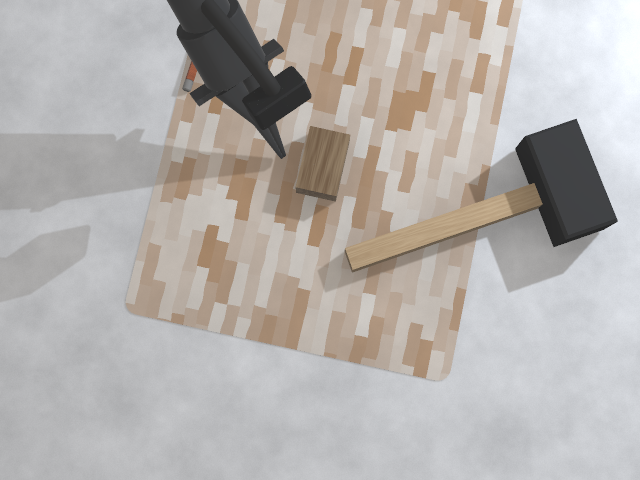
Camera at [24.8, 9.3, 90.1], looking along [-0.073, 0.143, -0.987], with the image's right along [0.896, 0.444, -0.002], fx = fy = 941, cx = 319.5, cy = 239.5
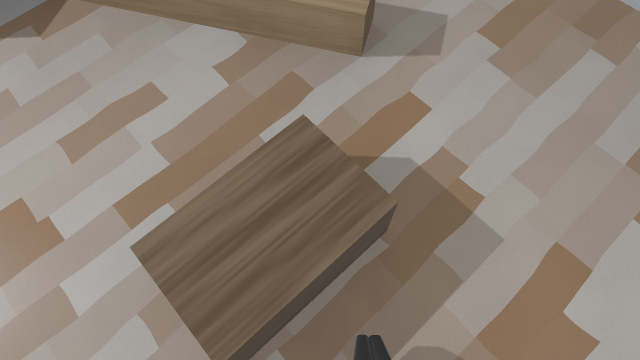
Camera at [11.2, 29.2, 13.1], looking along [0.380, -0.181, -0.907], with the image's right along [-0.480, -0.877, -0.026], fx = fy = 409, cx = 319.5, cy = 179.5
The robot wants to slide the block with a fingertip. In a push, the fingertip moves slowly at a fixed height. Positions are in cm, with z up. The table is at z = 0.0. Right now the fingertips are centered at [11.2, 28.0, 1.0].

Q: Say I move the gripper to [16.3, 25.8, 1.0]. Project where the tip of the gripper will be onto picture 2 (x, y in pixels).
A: [344, 166]

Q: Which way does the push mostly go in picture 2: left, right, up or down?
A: up

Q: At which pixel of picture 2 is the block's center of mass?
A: [272, 238]

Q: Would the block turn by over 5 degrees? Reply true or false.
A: true
